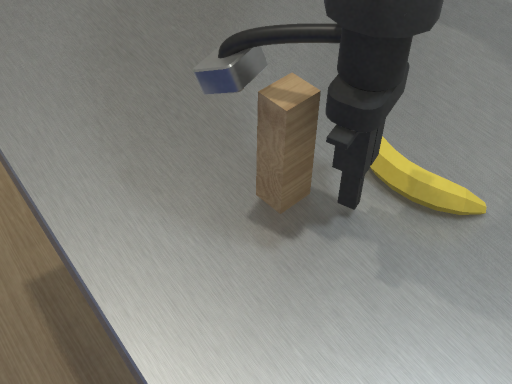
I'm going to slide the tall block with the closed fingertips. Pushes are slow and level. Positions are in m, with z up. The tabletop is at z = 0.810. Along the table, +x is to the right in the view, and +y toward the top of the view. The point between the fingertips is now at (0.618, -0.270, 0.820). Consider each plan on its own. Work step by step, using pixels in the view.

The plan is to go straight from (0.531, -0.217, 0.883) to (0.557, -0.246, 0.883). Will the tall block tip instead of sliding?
Center of mass: (285, 146)
Path: (252, 109) to (282, 131)
The push is 0.073 m up, and the edge of the base is 0.016 m past the center of mass.
Tipping takes table friction over about 0.2, and most tables have more.
Answer: Yes

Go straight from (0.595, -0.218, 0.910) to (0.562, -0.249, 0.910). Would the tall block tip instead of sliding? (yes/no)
Center of mass: (285, 146)
Path: (327, 86) to (290, 108)
The push is 0.100 m up, and the edge of the base is 0.019 m past the center of mass.
Tipping takes table friction over about 0.2, and most tables have more.
Answer: yes
